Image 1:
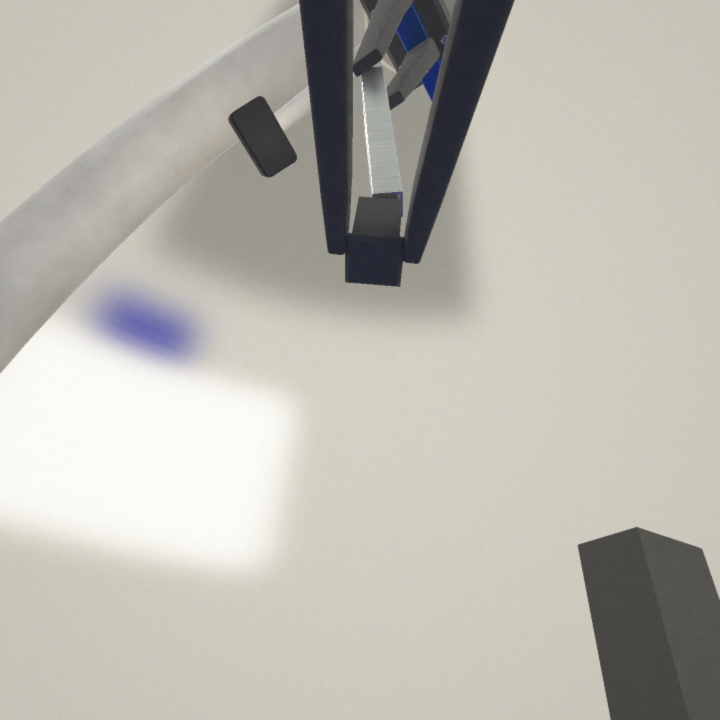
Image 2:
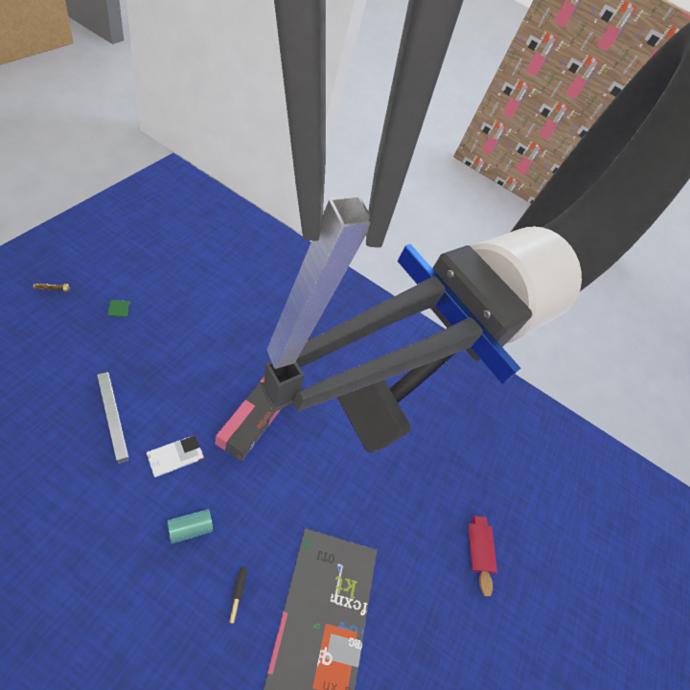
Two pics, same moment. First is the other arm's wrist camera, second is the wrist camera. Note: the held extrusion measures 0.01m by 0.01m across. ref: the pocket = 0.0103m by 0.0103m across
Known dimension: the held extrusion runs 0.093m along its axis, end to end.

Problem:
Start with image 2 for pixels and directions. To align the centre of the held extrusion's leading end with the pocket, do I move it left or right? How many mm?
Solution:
Right, 2.5 mm
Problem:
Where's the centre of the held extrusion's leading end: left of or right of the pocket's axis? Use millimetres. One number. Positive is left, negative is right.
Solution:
2.5
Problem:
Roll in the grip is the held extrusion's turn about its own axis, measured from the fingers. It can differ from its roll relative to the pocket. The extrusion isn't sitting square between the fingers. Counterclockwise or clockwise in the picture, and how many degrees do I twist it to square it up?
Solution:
Clockwise, 30°
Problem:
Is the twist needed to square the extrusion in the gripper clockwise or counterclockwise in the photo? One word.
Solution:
clockwise
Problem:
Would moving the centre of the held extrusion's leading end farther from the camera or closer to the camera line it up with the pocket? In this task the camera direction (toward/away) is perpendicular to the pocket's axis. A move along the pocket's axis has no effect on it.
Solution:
Closer
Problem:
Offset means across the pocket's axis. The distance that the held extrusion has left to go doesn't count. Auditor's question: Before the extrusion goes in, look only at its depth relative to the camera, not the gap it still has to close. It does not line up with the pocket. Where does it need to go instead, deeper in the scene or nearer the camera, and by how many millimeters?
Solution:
Nearer the camera, 0.9 mm
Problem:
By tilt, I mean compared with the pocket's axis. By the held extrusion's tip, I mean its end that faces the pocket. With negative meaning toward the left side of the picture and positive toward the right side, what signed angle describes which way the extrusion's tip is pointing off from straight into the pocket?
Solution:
-9°
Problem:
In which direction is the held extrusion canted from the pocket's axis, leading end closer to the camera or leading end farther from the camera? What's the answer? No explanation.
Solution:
Farther
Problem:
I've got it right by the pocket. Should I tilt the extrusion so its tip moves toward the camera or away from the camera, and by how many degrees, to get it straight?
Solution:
Tip toward the camera, 4°
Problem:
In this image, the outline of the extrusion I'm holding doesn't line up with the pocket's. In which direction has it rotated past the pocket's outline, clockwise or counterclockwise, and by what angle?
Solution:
Clockwise, 5°.
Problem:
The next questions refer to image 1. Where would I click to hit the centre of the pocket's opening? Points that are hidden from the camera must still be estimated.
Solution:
(379, 217)
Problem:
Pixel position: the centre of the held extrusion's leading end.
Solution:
(387, 206)
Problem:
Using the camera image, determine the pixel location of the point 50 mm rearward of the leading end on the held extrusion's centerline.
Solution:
(378, 128)
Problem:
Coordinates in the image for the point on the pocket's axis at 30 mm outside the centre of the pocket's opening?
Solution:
(385, 171)
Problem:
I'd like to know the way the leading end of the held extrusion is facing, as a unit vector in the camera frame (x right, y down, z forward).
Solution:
[0.04, 0.80, -0.61]
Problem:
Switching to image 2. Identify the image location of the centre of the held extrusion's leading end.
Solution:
(281, 355)
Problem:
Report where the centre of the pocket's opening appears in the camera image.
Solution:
(284, 369)
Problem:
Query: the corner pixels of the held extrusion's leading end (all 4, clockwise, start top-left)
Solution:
(266, 348), (287, 343), (295, 363), (274, 369)
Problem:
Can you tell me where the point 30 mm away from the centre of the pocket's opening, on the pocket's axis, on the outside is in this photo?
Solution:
(290, 333)
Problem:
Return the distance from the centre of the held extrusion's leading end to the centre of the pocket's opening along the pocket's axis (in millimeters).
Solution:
10.0 mm
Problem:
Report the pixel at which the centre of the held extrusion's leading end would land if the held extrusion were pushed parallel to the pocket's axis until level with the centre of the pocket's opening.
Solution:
(279, 367)
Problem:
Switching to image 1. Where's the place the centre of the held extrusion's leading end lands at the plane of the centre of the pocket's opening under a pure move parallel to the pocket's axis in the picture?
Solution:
(385, 222)
